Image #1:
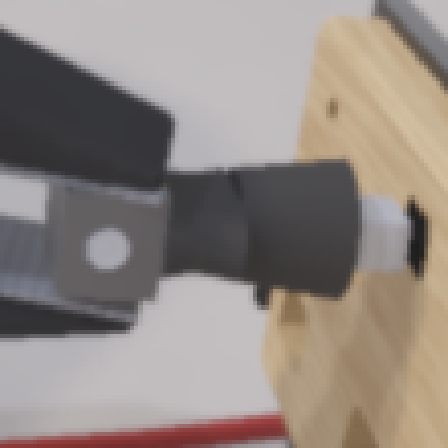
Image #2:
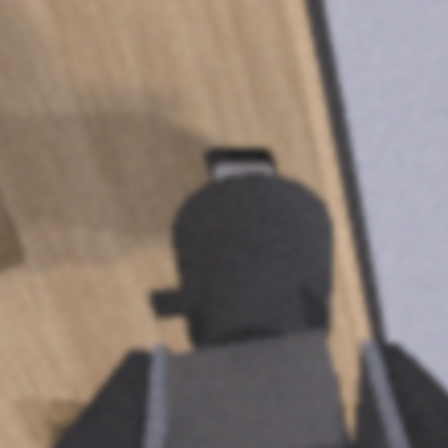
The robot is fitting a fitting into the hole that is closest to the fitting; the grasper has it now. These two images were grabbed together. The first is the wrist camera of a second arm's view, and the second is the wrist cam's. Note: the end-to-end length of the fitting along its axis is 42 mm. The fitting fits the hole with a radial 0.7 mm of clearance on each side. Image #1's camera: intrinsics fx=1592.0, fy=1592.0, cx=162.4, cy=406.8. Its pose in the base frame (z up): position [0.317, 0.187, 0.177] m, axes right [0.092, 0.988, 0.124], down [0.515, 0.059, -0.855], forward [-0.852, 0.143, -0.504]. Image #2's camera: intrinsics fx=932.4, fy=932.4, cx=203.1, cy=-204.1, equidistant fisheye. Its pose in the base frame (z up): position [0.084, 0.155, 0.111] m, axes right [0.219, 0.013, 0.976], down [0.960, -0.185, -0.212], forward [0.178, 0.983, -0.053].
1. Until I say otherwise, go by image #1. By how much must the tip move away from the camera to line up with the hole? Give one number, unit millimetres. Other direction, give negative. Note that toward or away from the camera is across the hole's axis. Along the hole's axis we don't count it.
0.2

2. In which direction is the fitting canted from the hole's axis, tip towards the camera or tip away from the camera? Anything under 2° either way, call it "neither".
neither
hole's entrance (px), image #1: (414, 236)
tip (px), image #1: (396, 232)
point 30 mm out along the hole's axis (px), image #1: (173, 223)
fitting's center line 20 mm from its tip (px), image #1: (236, 224)
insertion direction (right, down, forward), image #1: [0.98, 0.03, 0.19]
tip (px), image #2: (249, 195)
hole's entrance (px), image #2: (245, 182)
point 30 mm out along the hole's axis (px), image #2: (258, 382)
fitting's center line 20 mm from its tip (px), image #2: (258, 322)
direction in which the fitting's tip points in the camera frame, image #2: [0.00, -0.24, 0.97]
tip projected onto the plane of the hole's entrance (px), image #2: (249, 182)
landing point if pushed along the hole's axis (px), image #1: (415, 233)

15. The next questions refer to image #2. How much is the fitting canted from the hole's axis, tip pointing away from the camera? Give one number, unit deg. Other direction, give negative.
0
